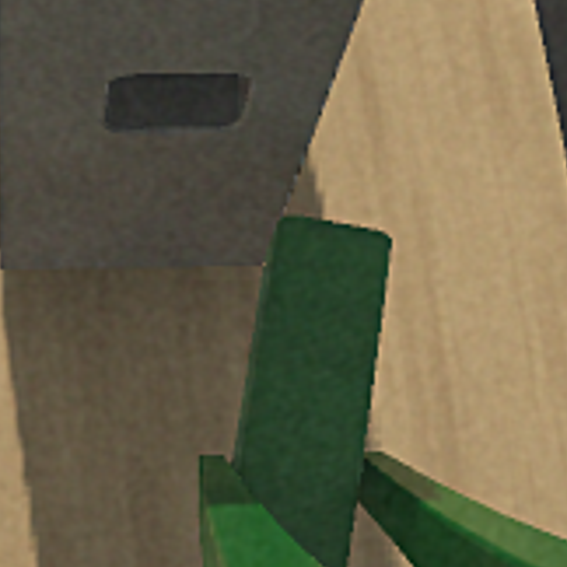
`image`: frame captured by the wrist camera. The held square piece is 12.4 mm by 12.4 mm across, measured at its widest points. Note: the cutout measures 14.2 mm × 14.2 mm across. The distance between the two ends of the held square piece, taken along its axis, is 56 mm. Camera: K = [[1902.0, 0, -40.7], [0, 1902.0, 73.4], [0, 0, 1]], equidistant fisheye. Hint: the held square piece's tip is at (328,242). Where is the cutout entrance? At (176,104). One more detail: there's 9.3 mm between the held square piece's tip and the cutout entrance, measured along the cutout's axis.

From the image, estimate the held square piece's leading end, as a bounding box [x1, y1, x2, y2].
[268, 212, 390, 271]

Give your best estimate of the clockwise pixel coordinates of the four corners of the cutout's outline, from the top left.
(110,76), (254,74), (238,131), (103,133)

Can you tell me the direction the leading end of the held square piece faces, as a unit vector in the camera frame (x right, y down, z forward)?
[0.21, -0.87, 0.45]

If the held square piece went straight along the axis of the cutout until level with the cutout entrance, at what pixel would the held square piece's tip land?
(322,162)

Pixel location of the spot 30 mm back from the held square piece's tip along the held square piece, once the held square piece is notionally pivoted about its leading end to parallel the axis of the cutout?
(346,517)

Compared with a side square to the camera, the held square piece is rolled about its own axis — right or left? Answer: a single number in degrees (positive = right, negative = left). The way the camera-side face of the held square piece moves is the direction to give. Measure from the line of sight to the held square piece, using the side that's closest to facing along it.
7.3

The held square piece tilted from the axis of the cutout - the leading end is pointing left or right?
Right

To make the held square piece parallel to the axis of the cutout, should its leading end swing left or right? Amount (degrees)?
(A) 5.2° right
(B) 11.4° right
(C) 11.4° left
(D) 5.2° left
C

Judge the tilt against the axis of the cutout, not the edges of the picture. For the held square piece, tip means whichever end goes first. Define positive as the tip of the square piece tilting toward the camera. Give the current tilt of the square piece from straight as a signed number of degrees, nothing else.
-4.4

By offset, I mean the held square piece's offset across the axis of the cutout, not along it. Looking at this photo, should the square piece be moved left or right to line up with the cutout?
It should be moved left.

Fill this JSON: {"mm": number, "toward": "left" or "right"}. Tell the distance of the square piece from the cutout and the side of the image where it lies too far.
{"mm": 14.8, "toward": "right"}

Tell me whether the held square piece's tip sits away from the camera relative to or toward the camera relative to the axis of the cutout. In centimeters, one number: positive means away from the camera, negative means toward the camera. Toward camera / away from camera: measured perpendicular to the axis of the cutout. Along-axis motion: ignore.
1.85

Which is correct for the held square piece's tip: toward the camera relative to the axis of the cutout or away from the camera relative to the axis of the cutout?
Away
